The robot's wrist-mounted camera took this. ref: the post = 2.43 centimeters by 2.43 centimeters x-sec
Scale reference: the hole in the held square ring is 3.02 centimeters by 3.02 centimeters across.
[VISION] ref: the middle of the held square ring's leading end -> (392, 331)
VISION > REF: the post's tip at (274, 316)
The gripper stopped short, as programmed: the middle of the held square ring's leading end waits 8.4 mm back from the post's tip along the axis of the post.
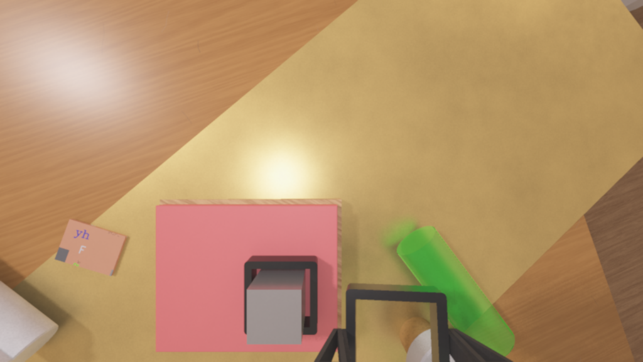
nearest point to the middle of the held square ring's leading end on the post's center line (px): (270, 326)
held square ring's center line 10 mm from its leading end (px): (395, 340)
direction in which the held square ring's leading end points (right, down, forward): [0.14, 0.15, 0.98]
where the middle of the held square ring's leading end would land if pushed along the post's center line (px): (388, 322)
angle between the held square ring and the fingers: 12°

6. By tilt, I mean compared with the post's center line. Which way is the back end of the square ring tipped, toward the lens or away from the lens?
Toward the lens

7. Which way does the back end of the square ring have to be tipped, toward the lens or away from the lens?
Away from the lens
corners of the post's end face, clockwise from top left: (246, 289), (301, 289), (301, 344), (246, 344)

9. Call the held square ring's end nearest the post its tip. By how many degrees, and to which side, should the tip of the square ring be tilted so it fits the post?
7° to the left

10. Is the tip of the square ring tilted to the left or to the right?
The tip is tilted to the right.

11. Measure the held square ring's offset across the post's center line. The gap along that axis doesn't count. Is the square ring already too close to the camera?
No
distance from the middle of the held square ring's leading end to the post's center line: 0.0508 m
